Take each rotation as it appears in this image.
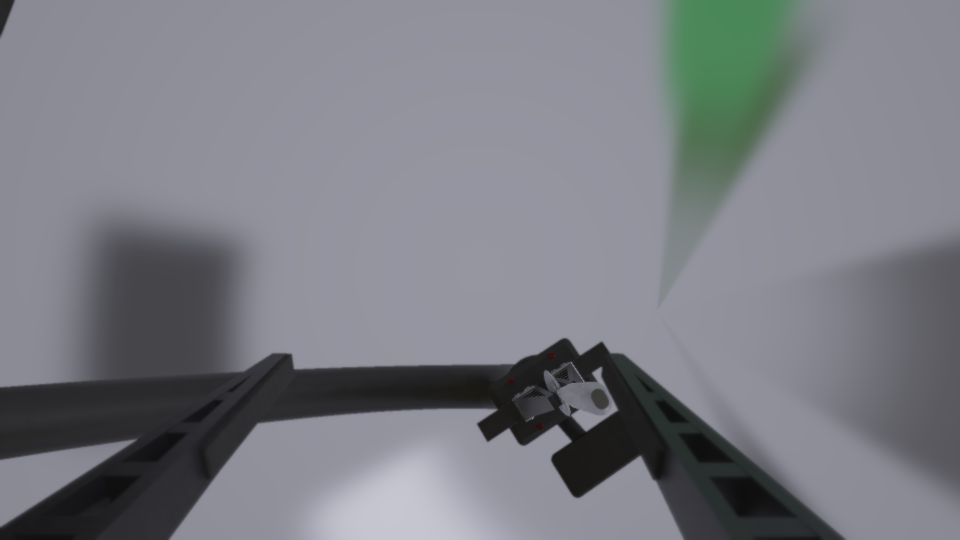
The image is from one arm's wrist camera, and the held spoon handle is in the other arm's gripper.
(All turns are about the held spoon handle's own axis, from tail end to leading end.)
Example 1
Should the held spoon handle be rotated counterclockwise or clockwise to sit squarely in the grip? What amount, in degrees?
6° counterclockwise
